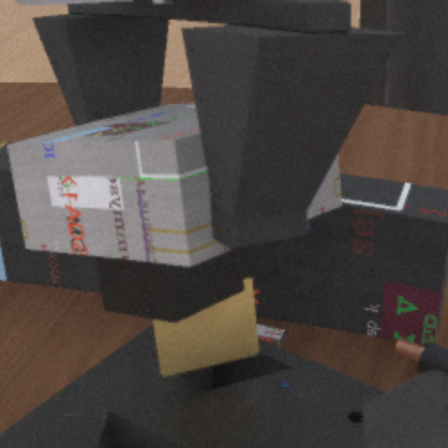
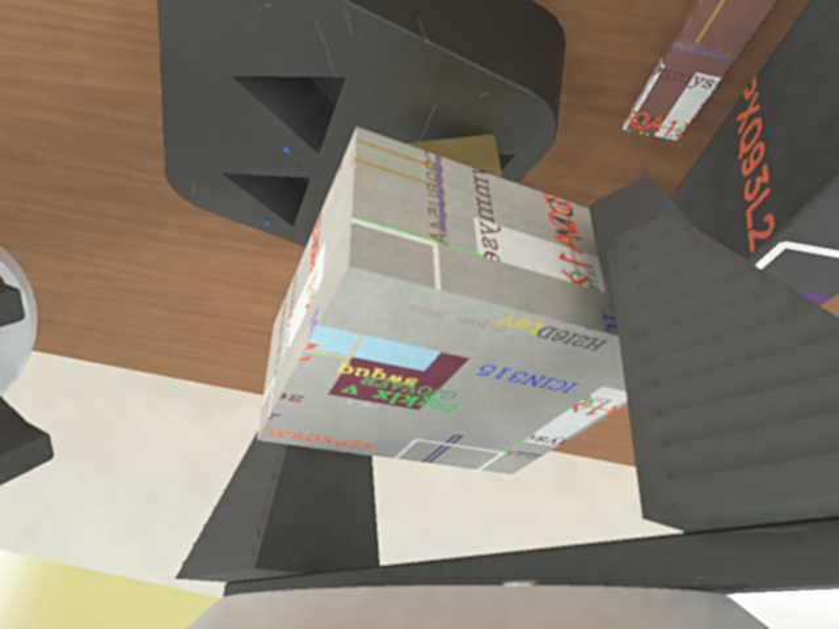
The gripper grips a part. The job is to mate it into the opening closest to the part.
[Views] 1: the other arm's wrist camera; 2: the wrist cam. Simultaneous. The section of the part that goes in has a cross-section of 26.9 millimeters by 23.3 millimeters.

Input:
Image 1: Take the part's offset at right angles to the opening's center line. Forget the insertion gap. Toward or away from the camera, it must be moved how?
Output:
Away from the camera
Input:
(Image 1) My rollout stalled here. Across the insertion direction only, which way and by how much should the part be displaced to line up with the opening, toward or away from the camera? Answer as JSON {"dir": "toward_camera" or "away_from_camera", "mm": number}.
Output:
{"dir": "away_from_camera", "mm": 2.8}
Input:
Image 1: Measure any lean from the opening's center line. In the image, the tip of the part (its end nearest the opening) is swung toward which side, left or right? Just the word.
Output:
right
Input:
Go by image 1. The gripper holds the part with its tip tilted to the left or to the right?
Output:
The tip is tilted to the right.
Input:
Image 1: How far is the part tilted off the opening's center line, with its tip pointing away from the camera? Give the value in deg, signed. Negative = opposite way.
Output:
-14.3
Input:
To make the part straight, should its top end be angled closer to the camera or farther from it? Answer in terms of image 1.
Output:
It should be angled closer to the camera.
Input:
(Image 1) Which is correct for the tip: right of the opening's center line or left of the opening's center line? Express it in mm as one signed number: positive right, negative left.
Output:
-8.7
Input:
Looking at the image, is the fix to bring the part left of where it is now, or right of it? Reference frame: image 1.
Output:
The fix is to bring it right.
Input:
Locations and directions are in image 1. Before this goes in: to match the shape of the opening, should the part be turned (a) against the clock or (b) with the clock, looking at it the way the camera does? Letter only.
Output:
a
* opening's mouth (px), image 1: (234, 363)
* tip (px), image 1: (201, 356)
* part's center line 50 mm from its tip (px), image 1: (178, 171)
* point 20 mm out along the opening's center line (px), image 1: (233, 301)
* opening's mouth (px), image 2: (460, 175)
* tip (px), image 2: (438, 165)
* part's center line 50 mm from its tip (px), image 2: (451, 339)
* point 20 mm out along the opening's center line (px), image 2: (447, 238)
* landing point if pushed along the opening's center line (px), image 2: (441, 151)
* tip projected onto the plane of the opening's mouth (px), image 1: (202, 370)
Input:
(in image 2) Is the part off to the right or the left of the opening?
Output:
It's off to the left.
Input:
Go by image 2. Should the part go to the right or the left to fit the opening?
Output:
It should go to the right.
